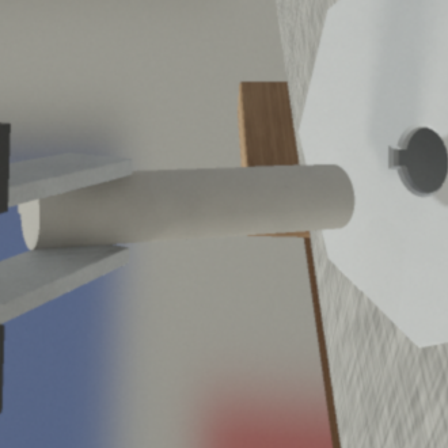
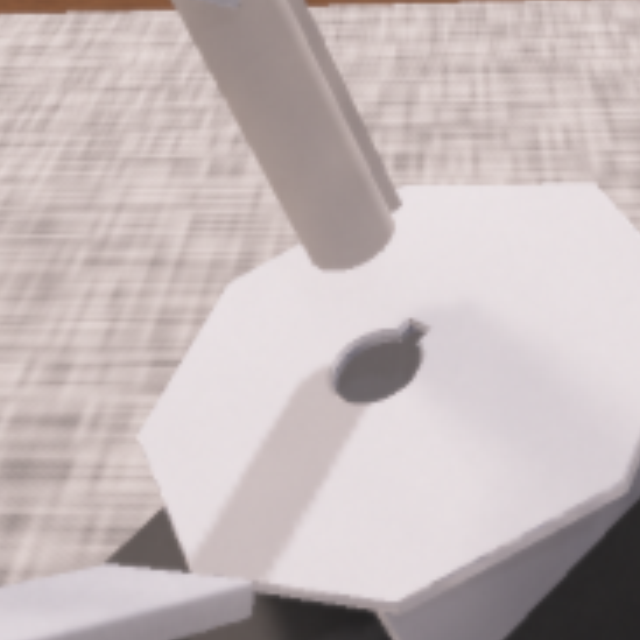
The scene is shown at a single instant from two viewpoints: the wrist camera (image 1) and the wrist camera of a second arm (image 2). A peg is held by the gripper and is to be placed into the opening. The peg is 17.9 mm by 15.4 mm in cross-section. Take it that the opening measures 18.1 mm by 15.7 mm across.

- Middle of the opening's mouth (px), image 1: x=420, y=160
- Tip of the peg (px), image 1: x=334, y=196
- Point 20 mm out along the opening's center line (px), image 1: x=349, y=161
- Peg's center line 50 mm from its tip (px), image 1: x=142, y=206
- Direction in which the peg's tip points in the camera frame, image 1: [0.94, 0.01, 0.34]
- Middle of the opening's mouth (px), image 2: x=375, y=365
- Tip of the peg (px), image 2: x=351, y=239
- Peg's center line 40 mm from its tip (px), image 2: x=255, y=51
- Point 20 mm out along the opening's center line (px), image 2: x=331, y=281
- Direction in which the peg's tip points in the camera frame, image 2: [0.42, 0.68, 0.59]
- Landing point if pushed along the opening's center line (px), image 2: x=384, y=305
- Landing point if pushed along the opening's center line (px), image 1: x=388, y=194

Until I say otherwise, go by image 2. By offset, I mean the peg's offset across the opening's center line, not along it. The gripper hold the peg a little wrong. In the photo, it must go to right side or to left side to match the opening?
Left side

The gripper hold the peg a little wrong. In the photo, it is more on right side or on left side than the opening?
Right side

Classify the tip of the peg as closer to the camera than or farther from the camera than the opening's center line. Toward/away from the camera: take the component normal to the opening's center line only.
Farther

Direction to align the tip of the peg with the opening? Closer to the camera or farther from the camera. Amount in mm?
Closer, 13.1 mm

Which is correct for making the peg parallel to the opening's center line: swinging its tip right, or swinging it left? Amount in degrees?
0 deg

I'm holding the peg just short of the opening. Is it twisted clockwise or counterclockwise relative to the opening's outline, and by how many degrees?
Clockwise, 4 degrees.

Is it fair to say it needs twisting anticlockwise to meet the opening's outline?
Yes

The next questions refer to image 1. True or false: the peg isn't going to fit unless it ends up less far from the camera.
True

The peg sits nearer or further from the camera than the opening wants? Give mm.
Further, 12.0 mm.
